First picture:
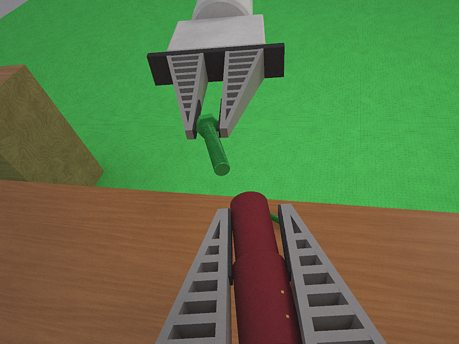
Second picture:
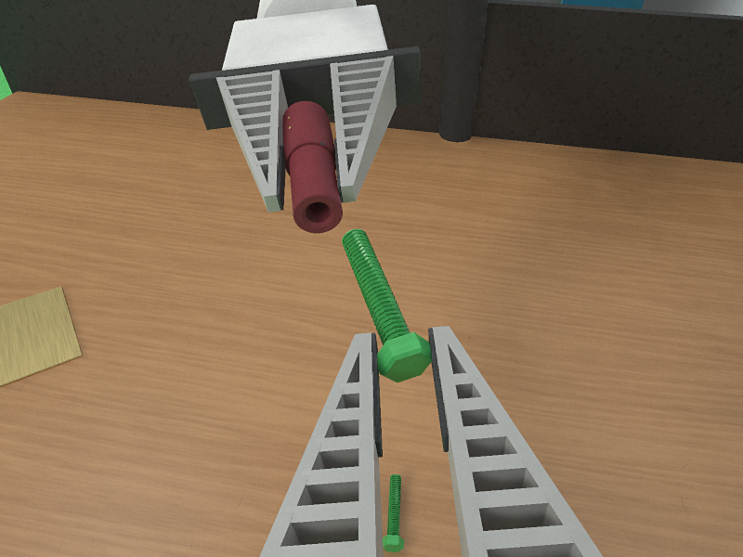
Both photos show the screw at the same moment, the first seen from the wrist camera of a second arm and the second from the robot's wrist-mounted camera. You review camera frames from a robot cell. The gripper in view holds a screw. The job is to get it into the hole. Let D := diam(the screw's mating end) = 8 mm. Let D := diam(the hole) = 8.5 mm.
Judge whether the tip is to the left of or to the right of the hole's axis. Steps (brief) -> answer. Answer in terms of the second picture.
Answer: Tip at (353, 238), hole at (318, 215)
Gap along the axis ≈ 19.7 mm
Pushed straight in, it lands at (346, 199)
Its miss has a component of 30.1 px to the right
Scale that way ≈ 3.05 px/mm
Offset = 30.1 / 3.05 = 9.9 mm
So: right
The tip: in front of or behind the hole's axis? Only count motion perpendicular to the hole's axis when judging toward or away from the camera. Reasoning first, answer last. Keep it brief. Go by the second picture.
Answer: The second picture: tip at (353, 238), hole at (318, 215)
The first picture: tip at (222, 169), hole at (248, 204)
Let g be the gap along the axis, d the offset away from the second picture's camera, and s the offset to the right in the second picture
s ≈ 9.9 mm
In the second picture it looks 8.1 mm out along the axis: 0.61 g + 0.79 d - 0.04 s = 8.1
In the first picture it looks 17.9 mm out along the axis: 0.74 g - 0.67 d + 0.02 s = 17.9
Solving: g = 19.8 mm, d = -4.5 mm
So: in front
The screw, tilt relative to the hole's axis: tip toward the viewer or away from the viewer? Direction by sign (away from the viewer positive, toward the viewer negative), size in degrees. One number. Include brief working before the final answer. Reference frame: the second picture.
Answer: If it were straight, the screw would be seen about 41° from end-on
It's seen about 46° from end-on
Its rear end leans 46 - 41 = 5° away from the viewer, so its tip points toward the viewer
So: -5
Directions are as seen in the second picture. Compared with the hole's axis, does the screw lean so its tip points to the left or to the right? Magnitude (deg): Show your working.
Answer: Tip at (353, 238)
30 mm back along its center line: (385, 313)
If it were straight, that would be at (368, 312)
The difference has a component of 16.9 px to the right
At about 3.8 px/mm, that's 16.9 / 3.8 = 4.4 mm
Its rear end leans asin(4.4 / 30) = 8° that way, so its tip points to the left
So: left, 8 deg
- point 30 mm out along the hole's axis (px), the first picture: (241, 160)
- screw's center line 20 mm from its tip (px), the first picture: (214, 147)
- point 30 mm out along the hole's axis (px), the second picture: (326, 278)
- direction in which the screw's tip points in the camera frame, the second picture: [-0.31, -0.72, 0.62]
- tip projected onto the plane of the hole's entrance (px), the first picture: (224, 199)
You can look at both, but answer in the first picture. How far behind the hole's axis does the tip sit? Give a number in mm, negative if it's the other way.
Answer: -4.5
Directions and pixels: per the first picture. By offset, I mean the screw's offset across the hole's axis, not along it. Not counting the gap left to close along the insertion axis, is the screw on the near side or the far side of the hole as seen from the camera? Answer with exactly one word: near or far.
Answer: near
